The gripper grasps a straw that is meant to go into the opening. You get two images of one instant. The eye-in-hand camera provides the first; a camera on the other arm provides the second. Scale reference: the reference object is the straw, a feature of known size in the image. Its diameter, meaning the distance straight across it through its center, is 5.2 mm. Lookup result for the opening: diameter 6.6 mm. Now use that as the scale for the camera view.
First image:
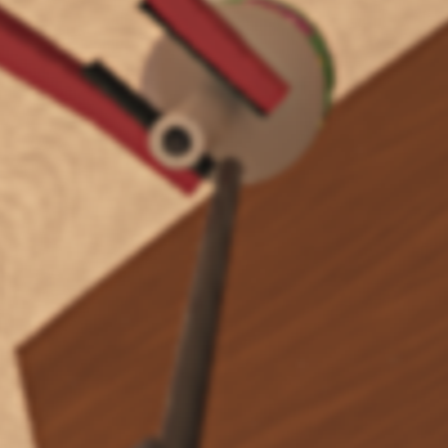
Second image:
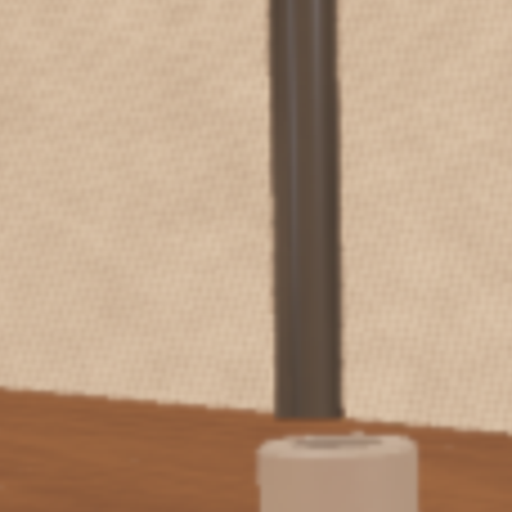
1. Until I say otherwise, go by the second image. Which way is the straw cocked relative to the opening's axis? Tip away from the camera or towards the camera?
Towards

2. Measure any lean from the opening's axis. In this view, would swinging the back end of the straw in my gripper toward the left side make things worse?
No

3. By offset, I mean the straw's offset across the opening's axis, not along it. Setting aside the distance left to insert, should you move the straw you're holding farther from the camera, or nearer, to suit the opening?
Nearer
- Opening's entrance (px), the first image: (176, 142)
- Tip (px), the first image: (230, 169)
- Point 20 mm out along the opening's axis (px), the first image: (154, 161)
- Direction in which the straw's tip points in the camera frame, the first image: [0.04, -0.57, 0.82]
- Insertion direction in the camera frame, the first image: [0.14, -0.47, 0.87]
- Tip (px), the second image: (309, 418)
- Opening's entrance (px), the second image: (337, 442)
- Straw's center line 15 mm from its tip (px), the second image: (306, 212)
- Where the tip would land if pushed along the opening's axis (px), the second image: (310, 426)
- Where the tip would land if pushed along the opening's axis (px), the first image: (230, 168)

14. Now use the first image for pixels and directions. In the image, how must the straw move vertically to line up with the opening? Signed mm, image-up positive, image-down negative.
+5.2 mm
